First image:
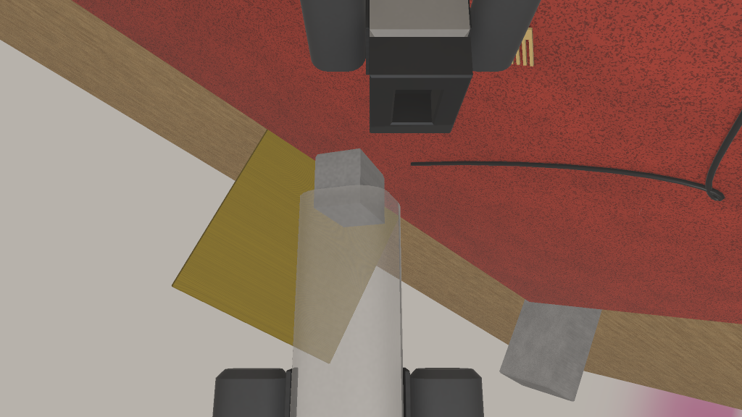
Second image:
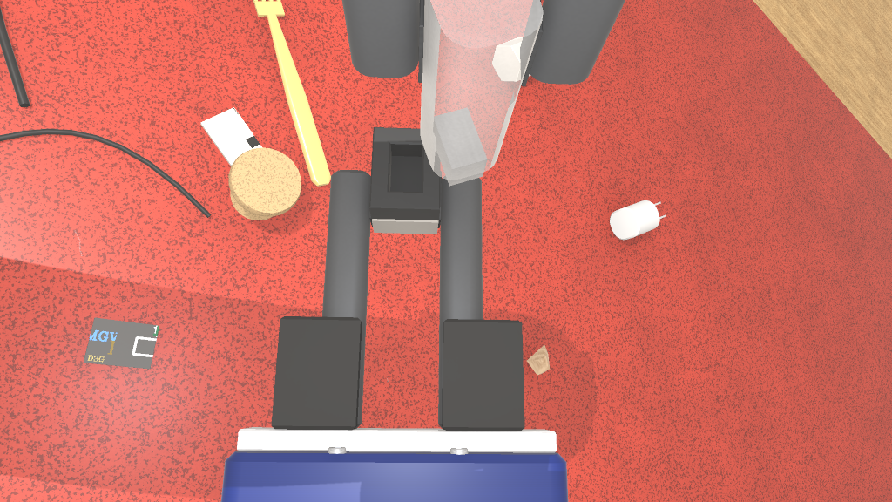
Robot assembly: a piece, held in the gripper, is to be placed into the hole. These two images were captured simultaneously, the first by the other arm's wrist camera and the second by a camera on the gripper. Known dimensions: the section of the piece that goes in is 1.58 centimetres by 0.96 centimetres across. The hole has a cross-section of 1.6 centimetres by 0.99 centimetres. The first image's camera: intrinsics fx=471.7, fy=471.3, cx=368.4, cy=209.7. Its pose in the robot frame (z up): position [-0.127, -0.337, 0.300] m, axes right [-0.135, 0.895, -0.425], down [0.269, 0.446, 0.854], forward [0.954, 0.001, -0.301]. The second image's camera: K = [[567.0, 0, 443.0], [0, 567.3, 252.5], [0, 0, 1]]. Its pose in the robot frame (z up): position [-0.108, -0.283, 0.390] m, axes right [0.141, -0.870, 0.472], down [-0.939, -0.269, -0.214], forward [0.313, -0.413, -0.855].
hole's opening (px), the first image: (415, 108)
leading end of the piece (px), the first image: (351, 164)
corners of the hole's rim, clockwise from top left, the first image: (395, 90), (441, 90), (431, 124), (392, 124)
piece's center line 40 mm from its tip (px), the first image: (349, 361)
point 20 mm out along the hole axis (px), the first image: (417, 190)
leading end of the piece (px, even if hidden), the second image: (456, 157)
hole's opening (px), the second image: (406, 166)
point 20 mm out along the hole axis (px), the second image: (405, 133)
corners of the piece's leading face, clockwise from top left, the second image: (432, 138), (463, 130), (480, 176), (449, 185)
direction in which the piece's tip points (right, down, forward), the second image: [-0.05, 0.29, 0.96]
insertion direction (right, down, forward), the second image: [-0.05, 0.31, 0.95]
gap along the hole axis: 15.7 mm
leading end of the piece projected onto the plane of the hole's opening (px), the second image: (452, 181)
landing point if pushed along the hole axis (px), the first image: (352, 98)
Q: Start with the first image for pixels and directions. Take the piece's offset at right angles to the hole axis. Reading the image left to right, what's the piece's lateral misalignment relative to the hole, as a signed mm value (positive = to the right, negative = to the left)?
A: -14.2 mm
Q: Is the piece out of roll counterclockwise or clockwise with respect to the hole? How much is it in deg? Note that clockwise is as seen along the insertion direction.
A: counterclockwise, 18.9°
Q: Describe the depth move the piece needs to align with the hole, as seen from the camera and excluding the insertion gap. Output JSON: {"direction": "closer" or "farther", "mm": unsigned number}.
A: {"direction": "farther", "mm": 5.1}
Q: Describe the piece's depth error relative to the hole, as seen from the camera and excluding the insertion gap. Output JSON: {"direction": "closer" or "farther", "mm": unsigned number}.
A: {"direction": "closer", "mm": 5.1}
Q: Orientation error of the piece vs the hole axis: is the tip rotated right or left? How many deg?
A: right, 0.1°
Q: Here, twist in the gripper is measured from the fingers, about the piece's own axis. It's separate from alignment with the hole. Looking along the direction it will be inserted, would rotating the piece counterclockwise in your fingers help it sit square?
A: No
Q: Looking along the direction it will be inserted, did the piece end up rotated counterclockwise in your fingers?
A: Yes
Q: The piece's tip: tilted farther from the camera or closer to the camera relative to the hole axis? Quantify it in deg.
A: farther, 1.1°
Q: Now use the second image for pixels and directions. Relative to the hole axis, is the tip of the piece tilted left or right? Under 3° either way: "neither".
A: neither
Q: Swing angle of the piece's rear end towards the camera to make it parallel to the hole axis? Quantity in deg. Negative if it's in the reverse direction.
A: -1.1
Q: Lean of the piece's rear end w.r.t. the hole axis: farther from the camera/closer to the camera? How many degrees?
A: closer, 1.1°
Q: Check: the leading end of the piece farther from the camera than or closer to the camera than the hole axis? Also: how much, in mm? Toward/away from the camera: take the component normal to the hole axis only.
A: closer, 3.9 mm
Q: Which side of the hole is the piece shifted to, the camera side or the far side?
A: The camera side, 3.9 mm.
